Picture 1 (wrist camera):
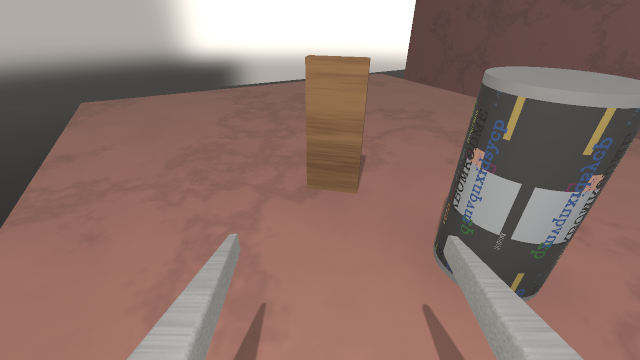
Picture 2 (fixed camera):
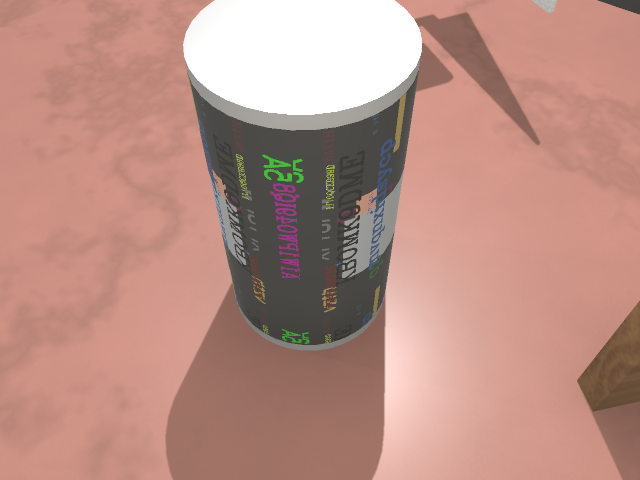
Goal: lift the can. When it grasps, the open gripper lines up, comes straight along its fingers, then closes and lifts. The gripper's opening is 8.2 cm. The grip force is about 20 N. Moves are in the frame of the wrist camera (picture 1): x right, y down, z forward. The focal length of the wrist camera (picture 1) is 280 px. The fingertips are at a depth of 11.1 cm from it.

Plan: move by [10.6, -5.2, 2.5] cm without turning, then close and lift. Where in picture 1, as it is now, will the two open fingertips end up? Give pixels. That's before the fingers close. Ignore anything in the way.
[471, 124] and [639, 126]

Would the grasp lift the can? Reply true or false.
true

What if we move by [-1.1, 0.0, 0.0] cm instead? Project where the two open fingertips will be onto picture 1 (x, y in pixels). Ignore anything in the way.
[210, 241] and [417, 243]

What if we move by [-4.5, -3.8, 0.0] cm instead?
[126, 145] and [333, 147]

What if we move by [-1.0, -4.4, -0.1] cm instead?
[211, 130] and [420, 133]

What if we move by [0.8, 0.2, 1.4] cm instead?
[265, 239] and [448, 240]

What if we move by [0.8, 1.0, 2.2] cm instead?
[268, 252] and [441, 253]

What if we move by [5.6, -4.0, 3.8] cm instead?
[365, 151] and [519, 153]

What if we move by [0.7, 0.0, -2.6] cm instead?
[237, 261] and [508, 263]

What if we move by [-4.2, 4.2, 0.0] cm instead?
[134, 347] and [341, 348]
